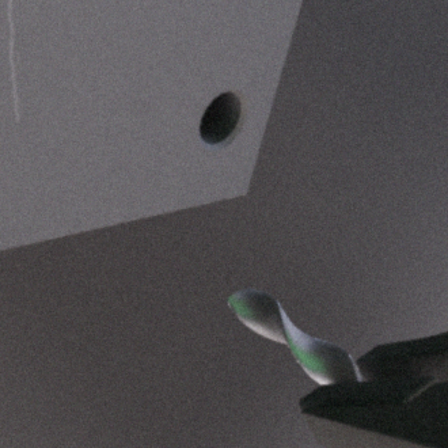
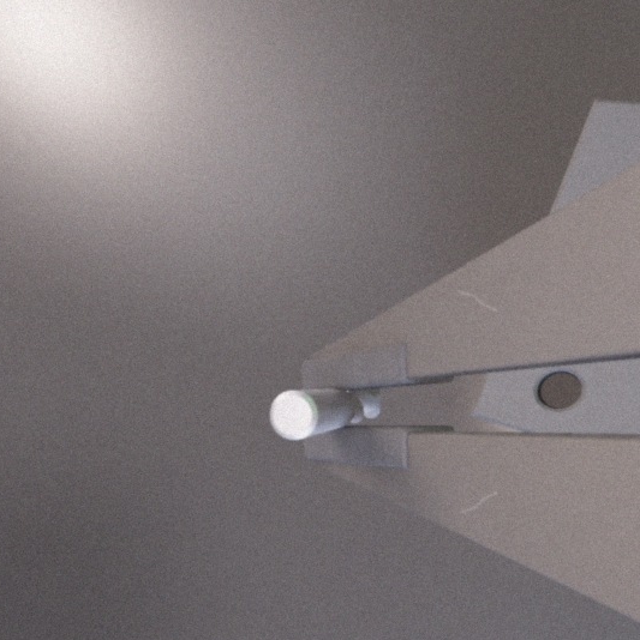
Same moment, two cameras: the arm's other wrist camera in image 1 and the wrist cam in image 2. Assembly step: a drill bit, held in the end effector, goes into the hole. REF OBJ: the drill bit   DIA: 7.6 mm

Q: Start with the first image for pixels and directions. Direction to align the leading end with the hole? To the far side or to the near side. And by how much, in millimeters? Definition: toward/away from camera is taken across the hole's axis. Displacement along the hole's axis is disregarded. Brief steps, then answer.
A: Leading end at (241, 296), hole at (223, 120)
Gap along the axis ≈ 2.3 mm
Pushed straight in, it lands at (234, 290)
Its miss has a component of 110.1 px to the far side
Scale that way ≈ 3.31 px/mm
Offset = 110.1 / 3.31 = 33.3 mm
Answer: near side, 33.3 mm
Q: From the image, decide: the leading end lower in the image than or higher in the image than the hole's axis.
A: lower
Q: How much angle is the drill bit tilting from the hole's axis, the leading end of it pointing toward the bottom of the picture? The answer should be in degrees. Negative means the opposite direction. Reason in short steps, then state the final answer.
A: Leading end at (241, 296)
20 mm back along its center line: (310, 350)
If it were straight, that would be at (308, 357)
The difference has a component of 7.5 px toward the top of the picture
At about 5.44 px/mm, that's 7.5 / 5.44 = 1.4 mm
Its back end leans asin(1.4 / 20) = 4° that way, so its leading end points toward the bottom of the picture
Answer: 4
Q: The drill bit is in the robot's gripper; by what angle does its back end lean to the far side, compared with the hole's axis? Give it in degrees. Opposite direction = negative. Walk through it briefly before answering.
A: Leading end at (241, 296)
20 mm back along its center line: (310, 350)
If it were straight, that would be at (308, 357)
The difference has a component of 2.4 px to the near side
At about 2.25 px/mm, that's 2.4 / 2.25 = 1.1 mm
Its back end leans asin(1.1 / 20) = 3° that way, so its leading end points to the far side
Answer: -3
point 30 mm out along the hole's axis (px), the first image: (359, 222)
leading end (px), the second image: (372, 402)
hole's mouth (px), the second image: (559, 389)
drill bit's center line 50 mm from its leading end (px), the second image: (320, 410)
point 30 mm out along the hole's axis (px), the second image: (554, 387)
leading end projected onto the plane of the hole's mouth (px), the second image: (374, 402)
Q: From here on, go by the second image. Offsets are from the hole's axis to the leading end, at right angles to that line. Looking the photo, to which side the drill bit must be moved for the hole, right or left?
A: Right
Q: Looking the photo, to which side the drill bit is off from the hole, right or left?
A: Left
